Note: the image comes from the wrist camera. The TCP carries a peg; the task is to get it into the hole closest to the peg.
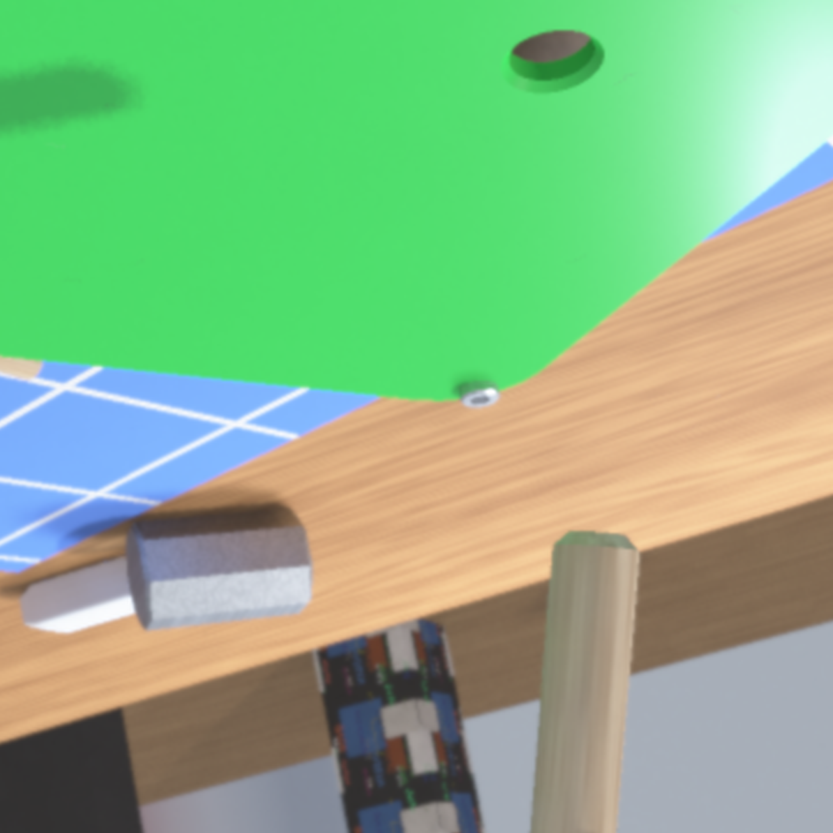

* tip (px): [597, 533]
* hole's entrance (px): [552, 62]
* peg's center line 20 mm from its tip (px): [577, 780]
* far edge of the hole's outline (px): [555, 87]
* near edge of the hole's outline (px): [549, 36]
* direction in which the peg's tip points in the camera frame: [0.07, -0.99, -0.08]
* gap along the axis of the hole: 40 mm
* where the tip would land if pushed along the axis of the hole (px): [536, 81]
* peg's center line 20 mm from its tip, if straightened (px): [630, 777]
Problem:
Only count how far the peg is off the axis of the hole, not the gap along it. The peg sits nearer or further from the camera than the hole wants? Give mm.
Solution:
Further, 2 mm.
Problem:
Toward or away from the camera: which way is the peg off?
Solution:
Away from the camera
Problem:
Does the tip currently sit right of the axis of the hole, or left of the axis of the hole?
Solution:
left
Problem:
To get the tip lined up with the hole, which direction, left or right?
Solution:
right
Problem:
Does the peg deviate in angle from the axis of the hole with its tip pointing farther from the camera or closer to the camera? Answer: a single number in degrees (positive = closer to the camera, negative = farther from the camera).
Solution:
14
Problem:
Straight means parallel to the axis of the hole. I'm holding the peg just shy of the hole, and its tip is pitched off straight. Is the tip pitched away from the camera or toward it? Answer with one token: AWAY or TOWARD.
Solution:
TOWARD
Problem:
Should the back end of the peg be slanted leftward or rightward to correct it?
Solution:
It should be slanted rightward.
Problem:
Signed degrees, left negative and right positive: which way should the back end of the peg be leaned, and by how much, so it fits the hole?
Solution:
+12°
